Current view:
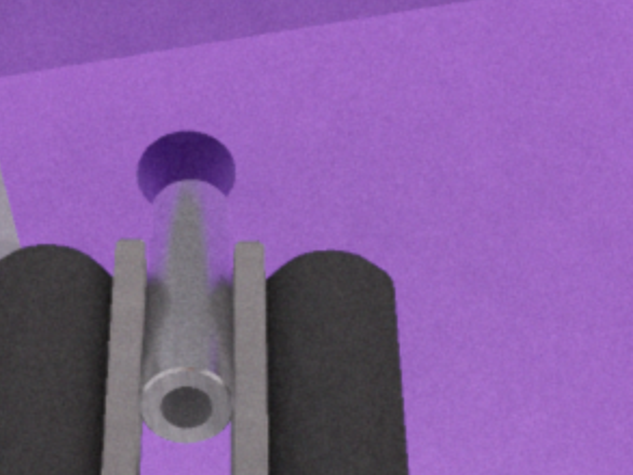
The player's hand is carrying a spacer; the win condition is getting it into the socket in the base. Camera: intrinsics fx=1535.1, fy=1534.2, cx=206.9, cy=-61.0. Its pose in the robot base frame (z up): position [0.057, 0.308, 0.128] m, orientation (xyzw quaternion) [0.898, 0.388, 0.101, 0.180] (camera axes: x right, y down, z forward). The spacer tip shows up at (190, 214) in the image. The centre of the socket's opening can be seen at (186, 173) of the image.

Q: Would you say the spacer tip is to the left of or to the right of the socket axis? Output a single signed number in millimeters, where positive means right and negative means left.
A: 0.2
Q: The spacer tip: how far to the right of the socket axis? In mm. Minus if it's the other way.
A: 0.2
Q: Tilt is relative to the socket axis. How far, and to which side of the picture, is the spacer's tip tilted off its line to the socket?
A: 2° to the right
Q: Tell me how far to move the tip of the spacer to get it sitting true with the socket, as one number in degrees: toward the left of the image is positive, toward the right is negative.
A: 2°
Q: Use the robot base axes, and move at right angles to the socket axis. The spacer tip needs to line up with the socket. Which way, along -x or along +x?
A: +x
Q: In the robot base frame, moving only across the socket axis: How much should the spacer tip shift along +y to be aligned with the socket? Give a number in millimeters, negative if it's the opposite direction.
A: -1.8
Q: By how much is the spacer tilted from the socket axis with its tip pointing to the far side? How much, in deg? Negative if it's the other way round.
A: 1
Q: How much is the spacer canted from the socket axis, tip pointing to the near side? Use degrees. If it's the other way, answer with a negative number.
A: -1
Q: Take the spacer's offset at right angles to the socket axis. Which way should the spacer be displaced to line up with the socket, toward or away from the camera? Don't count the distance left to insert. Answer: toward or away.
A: away
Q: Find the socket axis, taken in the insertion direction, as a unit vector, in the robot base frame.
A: [0.00, 0.00, -1.00]
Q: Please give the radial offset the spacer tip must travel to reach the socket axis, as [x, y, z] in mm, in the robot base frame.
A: [1.8, -1.8, 0.0]
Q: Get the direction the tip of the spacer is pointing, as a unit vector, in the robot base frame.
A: [0.04, 0.03, -1.00]
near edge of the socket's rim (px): (183, 130)
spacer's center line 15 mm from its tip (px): (188, 335)
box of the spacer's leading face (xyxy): [151, 179, 230, 247]
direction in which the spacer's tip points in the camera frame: [0.00, -0.39, 0.92]
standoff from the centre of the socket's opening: 9.9 mm
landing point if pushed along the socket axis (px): (187, 147)
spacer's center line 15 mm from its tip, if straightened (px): (197, 336)
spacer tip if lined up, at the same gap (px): (189, 241)
